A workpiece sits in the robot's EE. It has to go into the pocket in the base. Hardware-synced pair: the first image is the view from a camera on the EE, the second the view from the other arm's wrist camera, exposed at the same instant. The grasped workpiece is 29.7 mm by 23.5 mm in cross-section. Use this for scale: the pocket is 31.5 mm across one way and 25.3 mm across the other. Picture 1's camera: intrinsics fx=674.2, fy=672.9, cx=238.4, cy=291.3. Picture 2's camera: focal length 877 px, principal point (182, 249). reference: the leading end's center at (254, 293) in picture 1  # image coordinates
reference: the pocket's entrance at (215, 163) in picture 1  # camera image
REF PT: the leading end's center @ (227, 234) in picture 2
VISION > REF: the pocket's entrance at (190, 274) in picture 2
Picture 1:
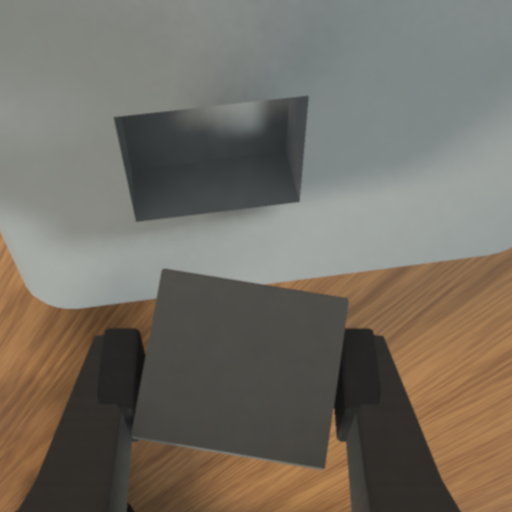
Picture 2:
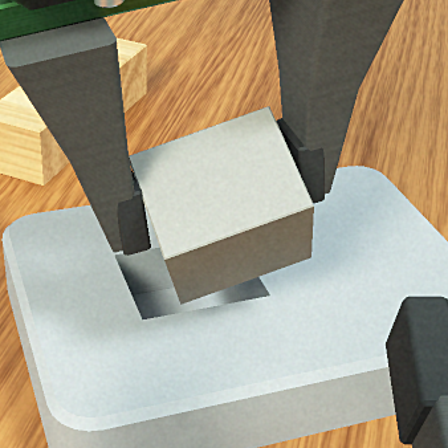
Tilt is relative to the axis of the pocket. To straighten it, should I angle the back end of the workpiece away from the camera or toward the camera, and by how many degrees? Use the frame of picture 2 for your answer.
Away from the camera, 31 degrees
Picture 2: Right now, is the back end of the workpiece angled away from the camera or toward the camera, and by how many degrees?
Toward the camera, 31 degrees
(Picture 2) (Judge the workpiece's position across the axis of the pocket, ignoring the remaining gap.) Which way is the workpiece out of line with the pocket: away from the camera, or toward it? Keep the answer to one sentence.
It is out of line toward the camera.
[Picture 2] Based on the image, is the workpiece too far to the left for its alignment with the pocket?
No
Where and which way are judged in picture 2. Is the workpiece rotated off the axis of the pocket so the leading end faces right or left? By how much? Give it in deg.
Right, 7°
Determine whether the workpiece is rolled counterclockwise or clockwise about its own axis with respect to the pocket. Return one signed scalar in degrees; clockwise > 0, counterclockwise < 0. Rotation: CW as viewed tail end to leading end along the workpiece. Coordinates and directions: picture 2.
1
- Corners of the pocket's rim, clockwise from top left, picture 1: (113, 117), (308, 95), (299, 202), (135, 222)
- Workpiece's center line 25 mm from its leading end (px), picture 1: (230, 438)
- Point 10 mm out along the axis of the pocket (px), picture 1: (223, 205)
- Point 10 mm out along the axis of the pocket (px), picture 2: (192, 241)
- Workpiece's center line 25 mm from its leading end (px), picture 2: (218, 183)
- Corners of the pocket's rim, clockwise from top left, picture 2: (114, 255), (232, 235), (270, 295), (142, 319)
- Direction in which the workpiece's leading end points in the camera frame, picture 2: [0.12, 0.38, 0.92]
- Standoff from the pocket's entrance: 19.9 mm
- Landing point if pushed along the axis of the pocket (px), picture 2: (222, 304)
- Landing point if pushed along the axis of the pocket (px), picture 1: (237, 208)
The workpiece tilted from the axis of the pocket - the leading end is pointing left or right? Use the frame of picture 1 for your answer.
Right
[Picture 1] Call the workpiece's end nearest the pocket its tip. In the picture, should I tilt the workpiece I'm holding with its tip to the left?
Yes
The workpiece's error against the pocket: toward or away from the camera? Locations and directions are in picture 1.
Away
